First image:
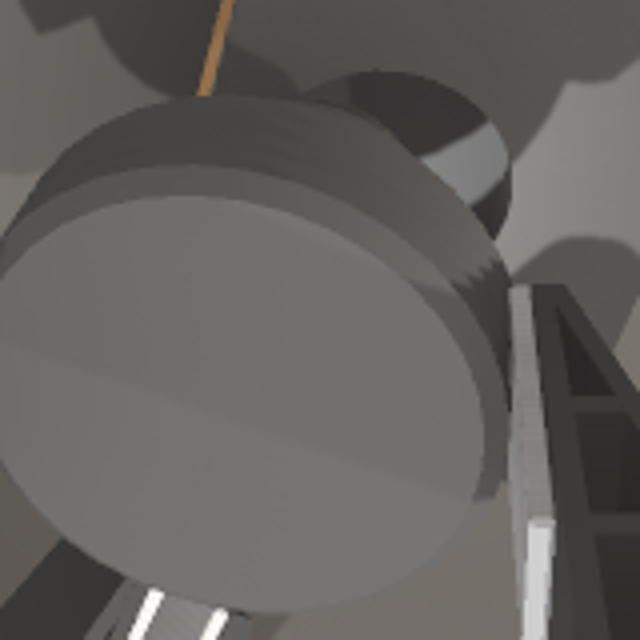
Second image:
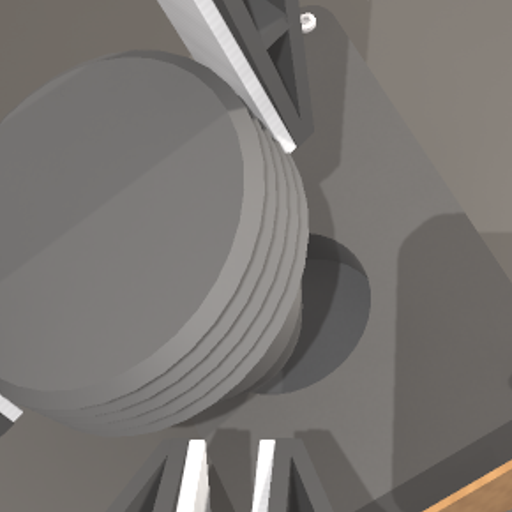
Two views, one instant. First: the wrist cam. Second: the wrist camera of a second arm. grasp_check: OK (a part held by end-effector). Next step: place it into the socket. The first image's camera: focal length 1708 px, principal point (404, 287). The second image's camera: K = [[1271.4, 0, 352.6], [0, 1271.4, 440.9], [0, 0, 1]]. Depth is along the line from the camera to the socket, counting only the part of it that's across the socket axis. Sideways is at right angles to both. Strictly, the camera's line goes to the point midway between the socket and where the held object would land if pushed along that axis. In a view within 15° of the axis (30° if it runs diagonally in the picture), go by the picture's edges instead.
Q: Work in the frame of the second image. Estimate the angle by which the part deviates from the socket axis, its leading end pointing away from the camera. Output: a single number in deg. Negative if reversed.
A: 1
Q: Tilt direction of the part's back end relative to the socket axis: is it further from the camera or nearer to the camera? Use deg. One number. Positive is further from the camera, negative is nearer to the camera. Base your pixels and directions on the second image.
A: -1
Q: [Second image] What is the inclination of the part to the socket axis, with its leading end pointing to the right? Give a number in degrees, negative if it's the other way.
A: 9
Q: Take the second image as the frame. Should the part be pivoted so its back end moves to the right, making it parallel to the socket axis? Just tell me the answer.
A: Yes
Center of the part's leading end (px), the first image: (315, 190)
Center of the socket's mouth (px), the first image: (382, 187)
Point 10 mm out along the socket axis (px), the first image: (381, 229)
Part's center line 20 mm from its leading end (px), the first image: (281, 277)
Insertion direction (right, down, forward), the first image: [0.00, -0.56, 0.83]
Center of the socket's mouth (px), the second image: (283, 311)
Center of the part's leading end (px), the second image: (236, 327)
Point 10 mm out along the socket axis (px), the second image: (264, 285)
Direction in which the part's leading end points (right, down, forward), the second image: [0.40, 0.26, 0.88]
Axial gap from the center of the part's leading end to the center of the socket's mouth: 0.40 cm
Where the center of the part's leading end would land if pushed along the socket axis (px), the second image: (244, 337)
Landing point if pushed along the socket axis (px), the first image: (316, 173)
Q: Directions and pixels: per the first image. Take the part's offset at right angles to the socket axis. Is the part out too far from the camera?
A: No
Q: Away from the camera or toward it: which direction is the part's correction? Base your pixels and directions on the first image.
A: Away from the camera.
